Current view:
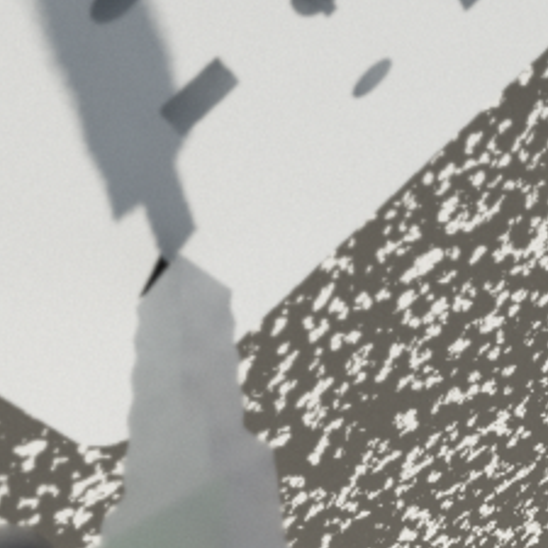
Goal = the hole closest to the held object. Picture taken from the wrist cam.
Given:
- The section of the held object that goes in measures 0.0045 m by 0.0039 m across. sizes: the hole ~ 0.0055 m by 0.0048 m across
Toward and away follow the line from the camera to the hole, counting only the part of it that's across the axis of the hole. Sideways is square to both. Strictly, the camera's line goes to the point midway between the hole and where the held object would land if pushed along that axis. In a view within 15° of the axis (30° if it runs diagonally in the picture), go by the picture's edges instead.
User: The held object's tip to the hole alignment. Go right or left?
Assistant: left

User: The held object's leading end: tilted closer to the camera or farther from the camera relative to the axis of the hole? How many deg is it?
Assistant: farther, 31°

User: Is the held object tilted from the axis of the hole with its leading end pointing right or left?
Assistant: right
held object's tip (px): [183, 269]
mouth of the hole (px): [160, 277]
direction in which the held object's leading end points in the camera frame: [0.00, -0.29, 0.96]
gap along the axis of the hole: 1.2 mm
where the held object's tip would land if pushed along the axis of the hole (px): [177, 262]
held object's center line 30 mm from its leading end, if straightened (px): [357, 475]
